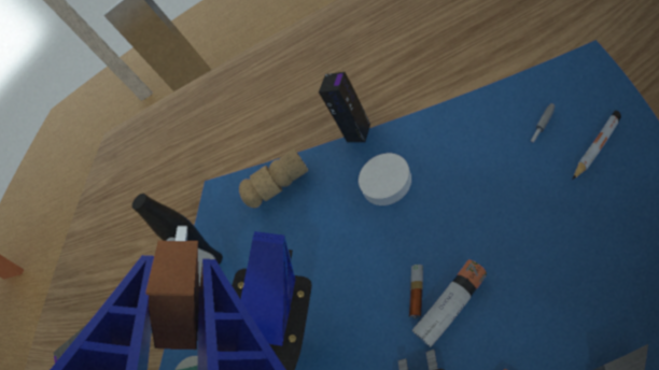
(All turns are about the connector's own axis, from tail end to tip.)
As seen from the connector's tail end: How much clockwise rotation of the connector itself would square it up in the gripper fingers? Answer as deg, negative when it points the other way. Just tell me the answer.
6.0

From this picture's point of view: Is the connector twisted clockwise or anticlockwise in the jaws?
Anticlockwise

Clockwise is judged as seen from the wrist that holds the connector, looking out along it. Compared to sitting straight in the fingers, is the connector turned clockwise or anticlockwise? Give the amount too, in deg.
Anticlockwise, 6.0°
